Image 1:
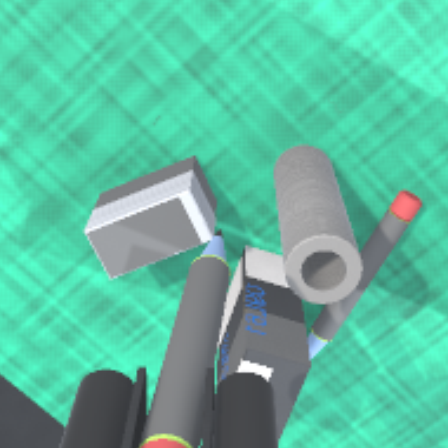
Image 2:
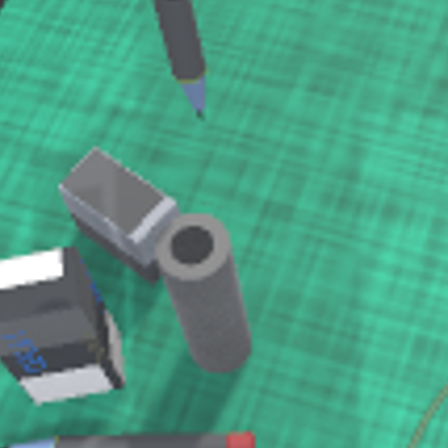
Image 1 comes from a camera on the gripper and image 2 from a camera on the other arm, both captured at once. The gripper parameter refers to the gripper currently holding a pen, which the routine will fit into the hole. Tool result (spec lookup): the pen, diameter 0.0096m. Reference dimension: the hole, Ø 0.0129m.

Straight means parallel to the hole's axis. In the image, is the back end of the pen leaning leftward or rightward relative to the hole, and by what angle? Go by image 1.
Leftward, 5°
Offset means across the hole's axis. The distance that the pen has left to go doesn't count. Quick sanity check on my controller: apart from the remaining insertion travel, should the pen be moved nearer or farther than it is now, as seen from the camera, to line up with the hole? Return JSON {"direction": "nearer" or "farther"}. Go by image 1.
{"direction": "farther"}
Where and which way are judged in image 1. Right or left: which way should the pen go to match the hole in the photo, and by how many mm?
Right, 26.9 mm
